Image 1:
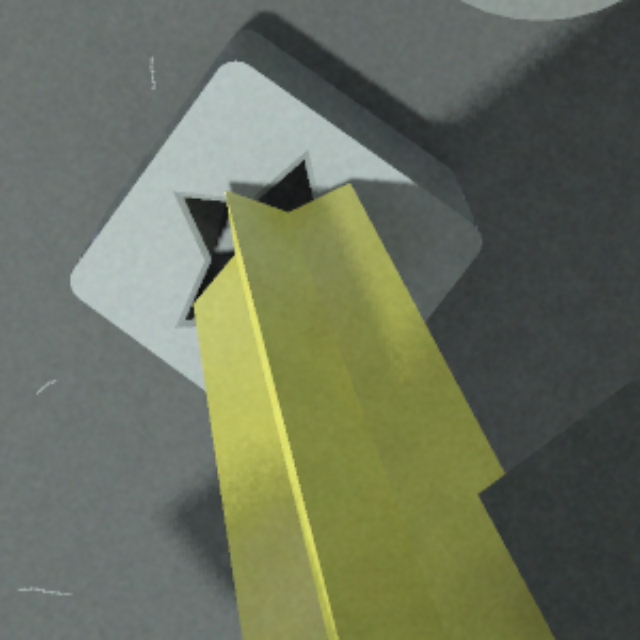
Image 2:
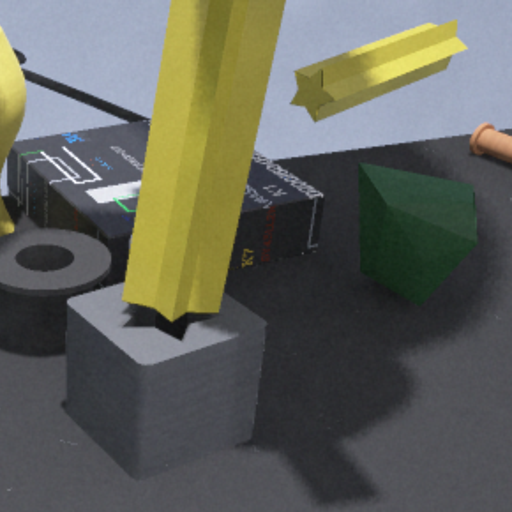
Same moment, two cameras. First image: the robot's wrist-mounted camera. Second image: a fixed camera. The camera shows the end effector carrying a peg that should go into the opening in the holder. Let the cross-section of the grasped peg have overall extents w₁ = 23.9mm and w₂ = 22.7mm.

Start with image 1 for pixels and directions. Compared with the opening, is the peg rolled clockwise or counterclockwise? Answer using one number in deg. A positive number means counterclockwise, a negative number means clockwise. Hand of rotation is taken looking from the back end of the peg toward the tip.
-16
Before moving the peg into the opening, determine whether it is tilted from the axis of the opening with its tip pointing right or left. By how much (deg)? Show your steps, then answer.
Tip at (291, 266)
50 mm back along its center line: (353, 449)
If it were straight, that would be at (283, 409)
The difference has a component of 70.6 px right
At about 11.38 px/mm, that's 70.6 / 11.38 = 6.2 mm
Its back end leans asin(6.2 / 50) = 7° that way, so its tip points left
Answer: Left, 7°
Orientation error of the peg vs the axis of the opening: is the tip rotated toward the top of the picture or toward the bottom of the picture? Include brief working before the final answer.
Tip at (291, 266)
50 mm back along its center line: (353, 449)
If it were straight, that would be at (283, 409)
The difference has a component of 38.1 px toward the bottom of the picture
At about 10.84 px/mm, that's 38.1 / 10.84 = 3.5 mm
Its back end leans asin(3.5 / 50) = 4° that way, so its tip points toward the top of the picture
Answer: Up
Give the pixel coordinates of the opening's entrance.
(271, 261)
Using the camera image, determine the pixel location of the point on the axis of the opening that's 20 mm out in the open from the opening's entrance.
(266, 308)
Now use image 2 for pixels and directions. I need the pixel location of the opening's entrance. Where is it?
(165, 312)
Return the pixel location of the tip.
(169, 301)
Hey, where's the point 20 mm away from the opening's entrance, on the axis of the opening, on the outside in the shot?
(170, 238)
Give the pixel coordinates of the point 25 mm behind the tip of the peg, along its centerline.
(187, 205)
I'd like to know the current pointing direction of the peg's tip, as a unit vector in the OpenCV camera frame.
[-0.11, 0.85, 0.51]
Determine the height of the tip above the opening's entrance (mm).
1.7 mm
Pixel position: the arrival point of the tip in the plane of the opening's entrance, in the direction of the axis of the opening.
(168, 308)
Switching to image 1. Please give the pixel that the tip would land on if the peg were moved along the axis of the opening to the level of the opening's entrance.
(291, 263)
